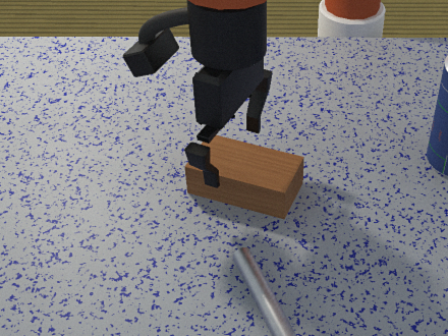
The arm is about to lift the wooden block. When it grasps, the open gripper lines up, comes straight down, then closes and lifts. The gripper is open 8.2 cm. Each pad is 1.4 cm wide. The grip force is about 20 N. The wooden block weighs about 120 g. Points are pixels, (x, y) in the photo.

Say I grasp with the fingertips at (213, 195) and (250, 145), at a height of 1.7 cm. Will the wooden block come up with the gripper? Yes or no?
Yes
